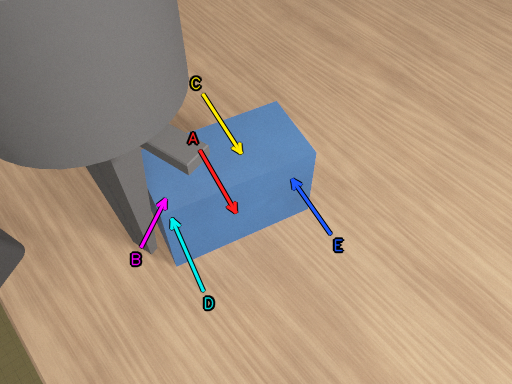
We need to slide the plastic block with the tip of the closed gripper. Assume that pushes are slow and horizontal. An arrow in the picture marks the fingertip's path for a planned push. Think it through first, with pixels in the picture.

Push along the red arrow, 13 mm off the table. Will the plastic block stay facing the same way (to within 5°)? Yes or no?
Center of mass: (226, 183)
Path: (200, 151) to (235, 211)
The line of the push goes through the center of mass.
That leaves almost no lever to turn it.
Answer: Yes
